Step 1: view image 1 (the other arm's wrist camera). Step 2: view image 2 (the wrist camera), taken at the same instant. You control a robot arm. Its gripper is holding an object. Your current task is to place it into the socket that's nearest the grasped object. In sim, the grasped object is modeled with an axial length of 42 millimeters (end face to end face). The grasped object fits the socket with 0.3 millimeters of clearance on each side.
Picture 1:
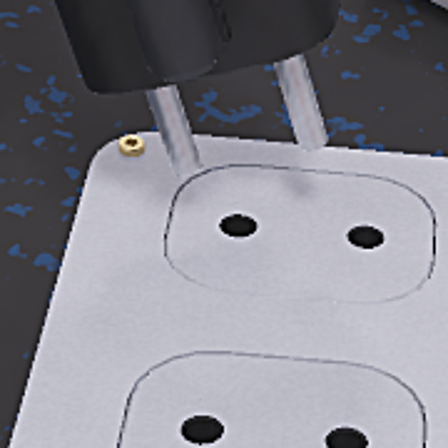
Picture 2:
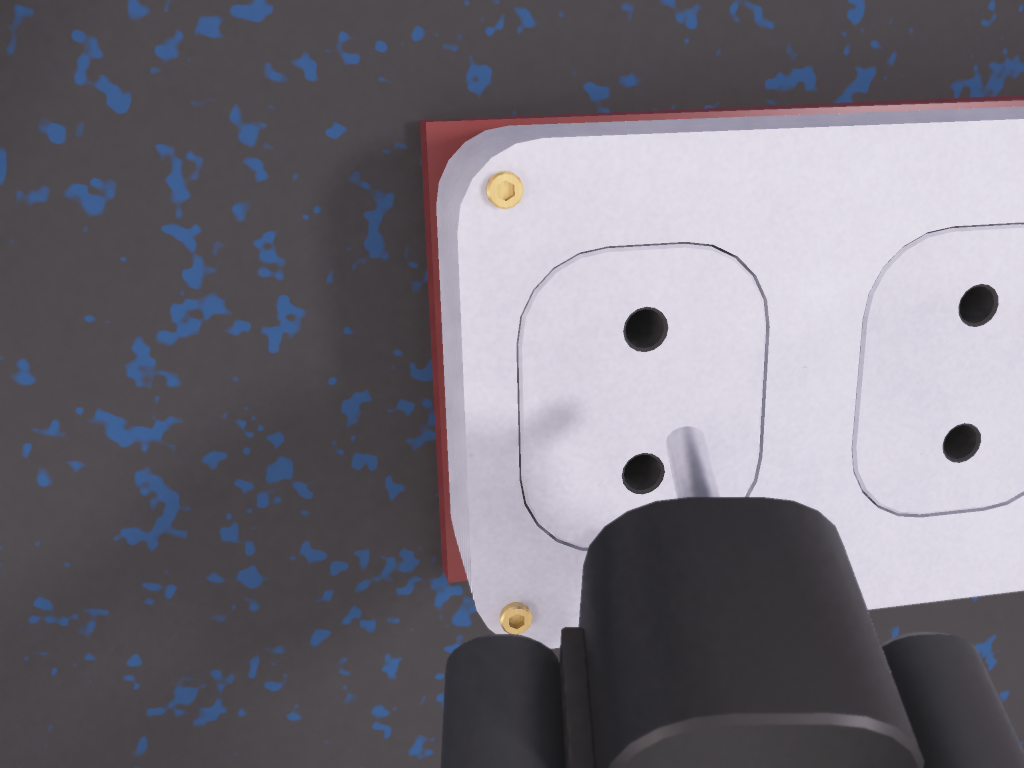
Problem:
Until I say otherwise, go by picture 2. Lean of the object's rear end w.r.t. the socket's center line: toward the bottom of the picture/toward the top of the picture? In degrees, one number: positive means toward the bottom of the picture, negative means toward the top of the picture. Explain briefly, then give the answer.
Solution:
Leading end at (675, 501)
30 mm back along its center line: (721, 728)
If it were straight, that would be at (788, 641)
The difference has a component of 95.2 px toward the bottom of the picture
At about 9.6 px/mm, that's 95.2 / 9.6 = 9.9 mm
Its rear end leans asin(9.9 / 30) = 19° that way, so its leading end points toward the top of the picture
=> 19
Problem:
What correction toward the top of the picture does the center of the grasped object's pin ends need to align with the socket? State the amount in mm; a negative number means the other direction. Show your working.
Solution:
Leading end at (675, 501), socket at (644, 403)
Gap along the axis ≈ 12.3 mm
Pushed straight in, it lands at (643, 461)
Its miss has a component of 58.6 px toward the bottom of the picture
Scale that way ≈ 7.46 px/mm
Offset = 58.6 / 7.46 = 7.9 mm
=> 7.9
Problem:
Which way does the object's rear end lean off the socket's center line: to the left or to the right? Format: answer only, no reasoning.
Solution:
Left
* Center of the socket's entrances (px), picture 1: (302, 231)
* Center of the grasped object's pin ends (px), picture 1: (251, 159)
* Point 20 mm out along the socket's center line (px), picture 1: (308, 119)
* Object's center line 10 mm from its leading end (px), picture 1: (231, 96)
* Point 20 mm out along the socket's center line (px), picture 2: (701, 463)
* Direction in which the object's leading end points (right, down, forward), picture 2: [-0.01, -0.60, 0.80]
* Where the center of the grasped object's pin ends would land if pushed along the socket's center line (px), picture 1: (249, 226)
